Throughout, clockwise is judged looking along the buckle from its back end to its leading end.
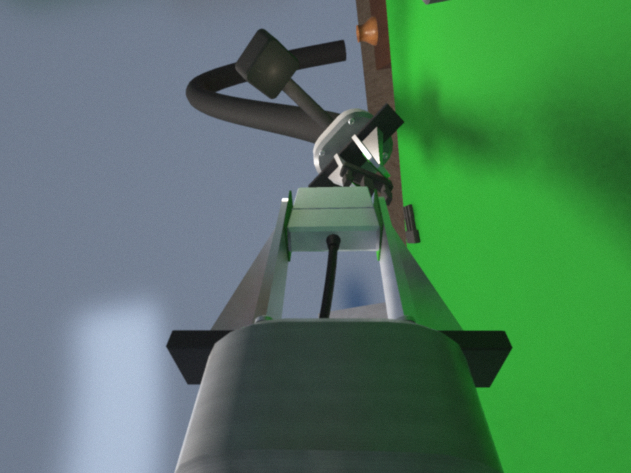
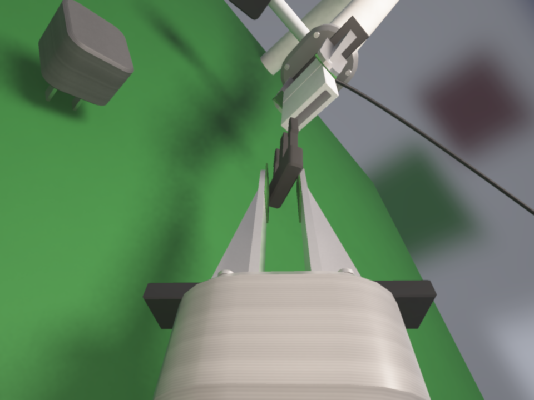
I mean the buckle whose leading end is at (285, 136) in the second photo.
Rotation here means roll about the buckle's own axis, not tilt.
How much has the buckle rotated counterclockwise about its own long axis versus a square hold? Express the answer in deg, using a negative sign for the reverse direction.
-22
